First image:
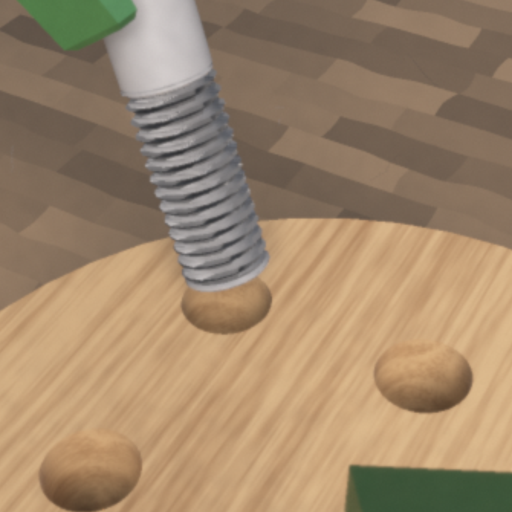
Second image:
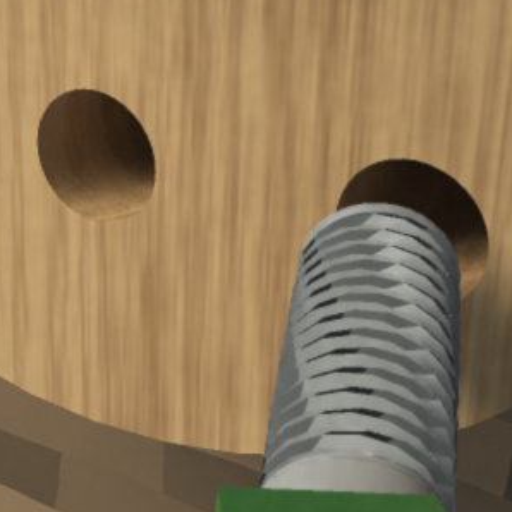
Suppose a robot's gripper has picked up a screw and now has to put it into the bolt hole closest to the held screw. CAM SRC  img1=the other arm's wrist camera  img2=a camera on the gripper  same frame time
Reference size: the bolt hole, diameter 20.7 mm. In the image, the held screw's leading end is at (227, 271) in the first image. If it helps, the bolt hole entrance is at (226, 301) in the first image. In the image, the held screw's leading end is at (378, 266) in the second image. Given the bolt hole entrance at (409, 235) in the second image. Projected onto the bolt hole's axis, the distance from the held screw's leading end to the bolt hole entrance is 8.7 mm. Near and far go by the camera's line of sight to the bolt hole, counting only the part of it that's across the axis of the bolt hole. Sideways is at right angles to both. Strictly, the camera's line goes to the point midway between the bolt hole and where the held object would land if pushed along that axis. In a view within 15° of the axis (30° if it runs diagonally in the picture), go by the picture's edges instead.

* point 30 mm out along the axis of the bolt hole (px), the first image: (216, 198)
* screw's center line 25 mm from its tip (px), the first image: (195, 167)
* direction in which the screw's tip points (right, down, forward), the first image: [0.27, 0.83, 0.48]
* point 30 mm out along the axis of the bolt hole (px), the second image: (308, 332)
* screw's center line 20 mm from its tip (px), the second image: (368, 368)
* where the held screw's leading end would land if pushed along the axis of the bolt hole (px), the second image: (405, 240)
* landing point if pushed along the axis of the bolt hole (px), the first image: (230, 299)

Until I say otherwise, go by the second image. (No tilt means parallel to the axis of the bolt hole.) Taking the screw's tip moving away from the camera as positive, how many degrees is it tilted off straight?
5°

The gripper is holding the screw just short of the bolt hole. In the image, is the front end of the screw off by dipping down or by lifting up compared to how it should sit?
up

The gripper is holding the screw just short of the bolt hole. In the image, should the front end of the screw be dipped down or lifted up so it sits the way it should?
down

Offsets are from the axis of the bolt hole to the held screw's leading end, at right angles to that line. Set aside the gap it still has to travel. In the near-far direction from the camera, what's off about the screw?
It's too far from the camera.

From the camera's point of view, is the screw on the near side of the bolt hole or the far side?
The far side.

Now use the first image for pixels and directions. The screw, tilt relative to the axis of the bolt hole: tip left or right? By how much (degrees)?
11° right

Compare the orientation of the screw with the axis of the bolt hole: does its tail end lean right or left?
left

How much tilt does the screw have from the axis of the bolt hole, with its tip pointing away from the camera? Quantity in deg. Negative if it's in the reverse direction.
-19
